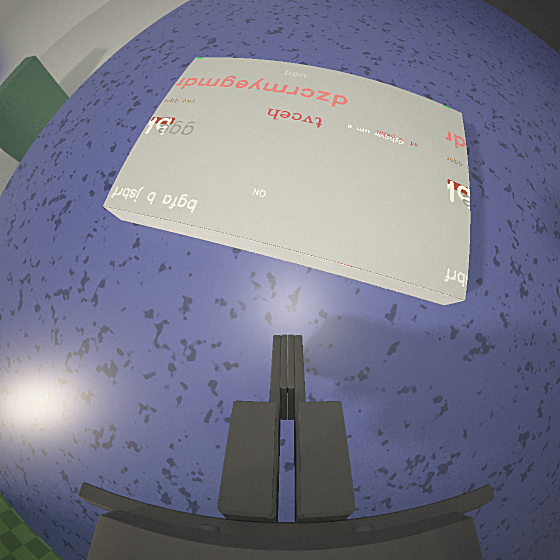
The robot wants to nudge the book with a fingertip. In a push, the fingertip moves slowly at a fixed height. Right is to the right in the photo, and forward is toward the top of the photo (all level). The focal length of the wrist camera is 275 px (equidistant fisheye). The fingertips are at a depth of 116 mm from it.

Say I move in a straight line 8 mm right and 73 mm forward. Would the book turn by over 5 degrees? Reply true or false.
false

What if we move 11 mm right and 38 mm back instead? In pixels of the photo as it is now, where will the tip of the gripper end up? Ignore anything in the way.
(312, 435)

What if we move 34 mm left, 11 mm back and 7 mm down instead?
(213, 372)
